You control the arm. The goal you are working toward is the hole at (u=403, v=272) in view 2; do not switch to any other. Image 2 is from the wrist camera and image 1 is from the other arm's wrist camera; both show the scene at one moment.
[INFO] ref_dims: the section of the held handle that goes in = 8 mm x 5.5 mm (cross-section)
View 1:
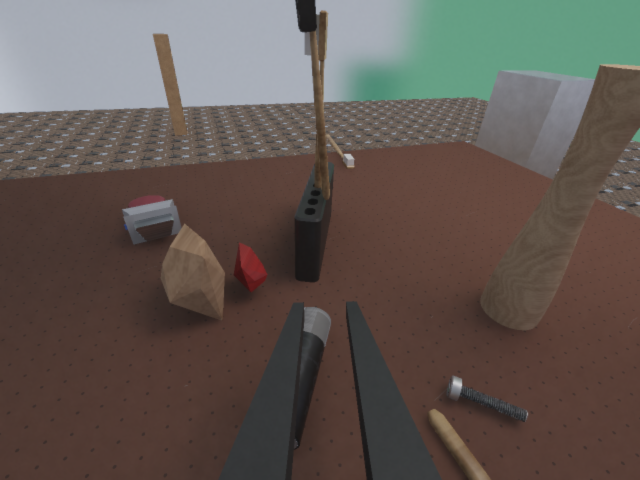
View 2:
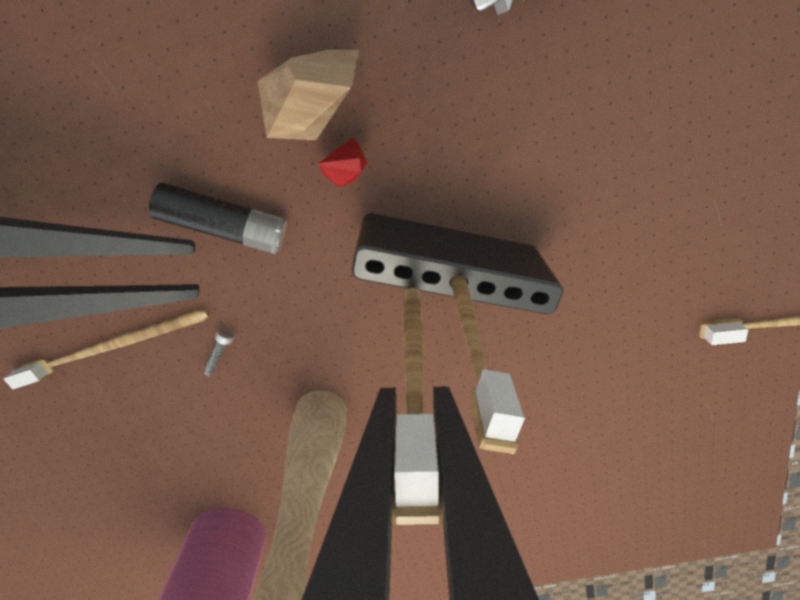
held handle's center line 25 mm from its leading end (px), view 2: x=412, y=309
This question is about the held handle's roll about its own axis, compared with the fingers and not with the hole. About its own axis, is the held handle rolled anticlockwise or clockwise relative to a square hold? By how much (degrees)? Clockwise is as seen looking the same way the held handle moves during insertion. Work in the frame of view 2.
0°
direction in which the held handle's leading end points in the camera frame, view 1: [0.09, 0.81, 0.58]
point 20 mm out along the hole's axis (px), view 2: x=403, y=290
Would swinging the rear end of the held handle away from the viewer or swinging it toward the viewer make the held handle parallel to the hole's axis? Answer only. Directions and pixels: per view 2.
away
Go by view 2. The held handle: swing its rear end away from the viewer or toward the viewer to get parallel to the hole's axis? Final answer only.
away
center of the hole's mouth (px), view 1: x=312, y=201
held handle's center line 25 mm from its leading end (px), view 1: x=323, y=166
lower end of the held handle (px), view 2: x=412, y=291
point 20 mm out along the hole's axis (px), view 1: x=313, y=175
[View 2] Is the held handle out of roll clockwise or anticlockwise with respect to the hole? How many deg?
13° anticlockwise
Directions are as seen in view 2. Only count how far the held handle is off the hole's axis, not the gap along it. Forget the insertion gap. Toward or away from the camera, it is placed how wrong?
Too far away from the camera
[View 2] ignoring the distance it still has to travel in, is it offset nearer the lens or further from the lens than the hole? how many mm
further from the lens, 10.4 mm
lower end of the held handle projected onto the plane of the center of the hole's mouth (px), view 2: x=412, y=290
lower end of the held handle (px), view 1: x=326, y=198
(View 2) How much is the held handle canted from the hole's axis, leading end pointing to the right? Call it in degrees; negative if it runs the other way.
0
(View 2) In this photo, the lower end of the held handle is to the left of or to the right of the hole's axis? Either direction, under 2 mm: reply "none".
right
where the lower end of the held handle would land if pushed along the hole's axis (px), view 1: x=326, y=198
